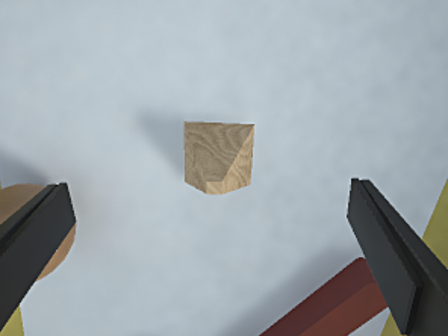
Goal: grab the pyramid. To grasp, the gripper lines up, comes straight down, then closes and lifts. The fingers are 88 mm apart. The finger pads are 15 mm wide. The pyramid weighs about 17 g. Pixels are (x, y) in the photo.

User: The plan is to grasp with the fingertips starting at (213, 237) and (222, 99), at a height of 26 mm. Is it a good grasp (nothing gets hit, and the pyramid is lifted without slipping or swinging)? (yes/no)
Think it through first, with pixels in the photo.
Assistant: Way in: clear.
The fingers overlap it by 11 mm from their tips.
Width at the pads: 17 mm
Once gripped, the pads press on it about 25° from head-on.
Weight: about 17 g
Center of mass: (217, 163), 1 mm horizontally from the middle of where it's gripped
The pads can hold that.
Answer: yes
